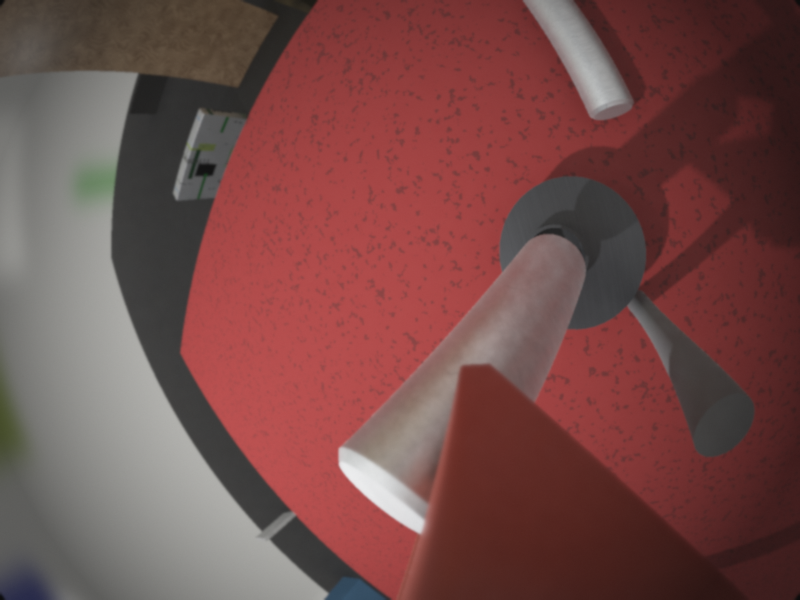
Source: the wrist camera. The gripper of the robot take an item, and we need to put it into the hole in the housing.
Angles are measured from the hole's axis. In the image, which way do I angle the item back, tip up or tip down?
Tip down
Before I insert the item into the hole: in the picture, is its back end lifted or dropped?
Dropped
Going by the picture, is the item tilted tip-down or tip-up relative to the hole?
tip-up
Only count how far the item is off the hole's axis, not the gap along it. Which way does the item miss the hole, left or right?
left
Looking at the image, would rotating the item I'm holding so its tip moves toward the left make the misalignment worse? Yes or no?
No
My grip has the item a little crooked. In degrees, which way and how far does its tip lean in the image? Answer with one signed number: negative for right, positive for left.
-11°
